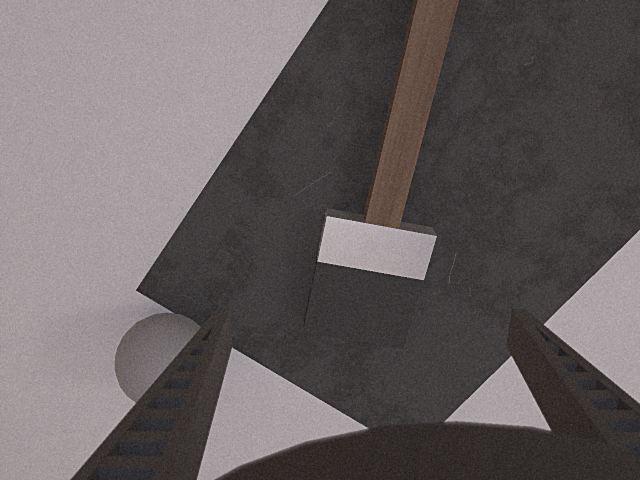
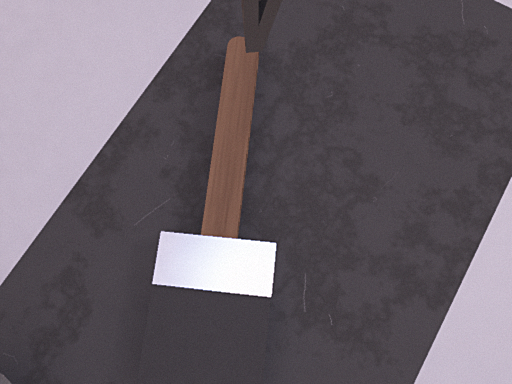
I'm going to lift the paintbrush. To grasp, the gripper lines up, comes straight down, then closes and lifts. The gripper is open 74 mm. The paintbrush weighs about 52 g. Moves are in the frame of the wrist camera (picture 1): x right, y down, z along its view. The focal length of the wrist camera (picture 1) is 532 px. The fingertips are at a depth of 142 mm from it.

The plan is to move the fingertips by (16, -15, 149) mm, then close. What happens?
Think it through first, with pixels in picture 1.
Open fingertips: (306, 254) and (441, 254)
Their height above the table: 4 mm
Way in: clear.
The fingers overlap it by 9 mm from their tips.
Width at the pads: 60 mm
Once gripped, the pads press on it about 10° from head-on.
Weight: about 52 g
Center of mass: (380, 223), 22 mm horizontally from the middle of where it's gripped
The pads can hold that.
Answer: It's held firmly, and lifts cleanly.

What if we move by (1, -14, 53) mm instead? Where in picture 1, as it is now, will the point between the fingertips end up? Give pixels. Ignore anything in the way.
(360, 264)

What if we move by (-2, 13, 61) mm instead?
(349, 335)

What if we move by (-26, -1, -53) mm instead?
(243, 371)

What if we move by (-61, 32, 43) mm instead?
(183, 398)

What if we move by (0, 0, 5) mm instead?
(368, 324)

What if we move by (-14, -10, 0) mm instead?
(317, 288)

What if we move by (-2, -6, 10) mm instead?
(360, 300)

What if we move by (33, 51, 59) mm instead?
(441, 435)
